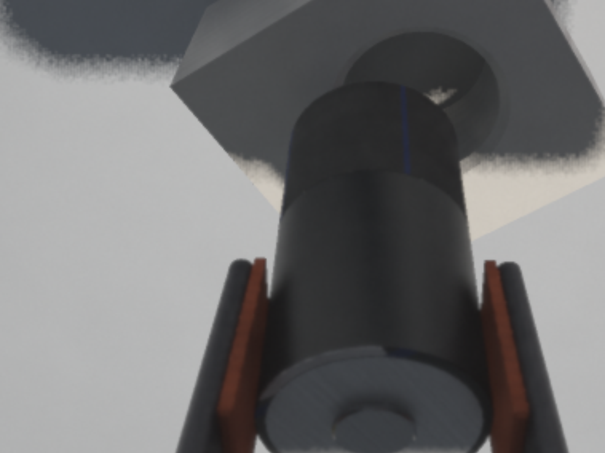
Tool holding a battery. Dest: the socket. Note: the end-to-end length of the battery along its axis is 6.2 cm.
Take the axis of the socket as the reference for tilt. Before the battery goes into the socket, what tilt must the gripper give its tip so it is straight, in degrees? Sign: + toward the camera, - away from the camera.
-6°
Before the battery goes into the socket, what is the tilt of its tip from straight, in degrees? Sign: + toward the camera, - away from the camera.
+6°
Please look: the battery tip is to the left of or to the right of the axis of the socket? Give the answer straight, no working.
left
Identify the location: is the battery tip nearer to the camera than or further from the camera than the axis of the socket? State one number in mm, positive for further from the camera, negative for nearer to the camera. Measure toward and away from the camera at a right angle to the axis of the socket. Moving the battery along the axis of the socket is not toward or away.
1.7
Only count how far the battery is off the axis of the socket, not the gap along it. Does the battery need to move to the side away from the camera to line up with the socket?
No
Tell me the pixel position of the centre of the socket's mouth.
(420, 109)
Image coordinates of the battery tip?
(373, 149)
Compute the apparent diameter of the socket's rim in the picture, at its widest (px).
161 px
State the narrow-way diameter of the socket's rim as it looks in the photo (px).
140 px
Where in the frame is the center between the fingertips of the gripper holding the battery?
(374, 308)
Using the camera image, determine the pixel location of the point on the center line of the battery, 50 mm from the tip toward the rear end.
(374, 359)
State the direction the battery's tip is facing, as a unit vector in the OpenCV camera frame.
[-0.02, -0.59, 0.80]
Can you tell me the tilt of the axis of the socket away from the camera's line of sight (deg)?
29°
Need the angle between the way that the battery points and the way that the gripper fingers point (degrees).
11°
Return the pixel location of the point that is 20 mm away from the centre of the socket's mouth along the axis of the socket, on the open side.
(425, 161)
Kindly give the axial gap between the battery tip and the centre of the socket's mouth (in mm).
12.2 mm
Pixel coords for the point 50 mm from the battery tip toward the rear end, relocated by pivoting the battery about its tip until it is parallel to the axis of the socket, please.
(372, 333)
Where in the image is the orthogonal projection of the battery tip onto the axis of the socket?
(423, 140)
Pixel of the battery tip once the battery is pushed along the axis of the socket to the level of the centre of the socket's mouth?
(373, 118)
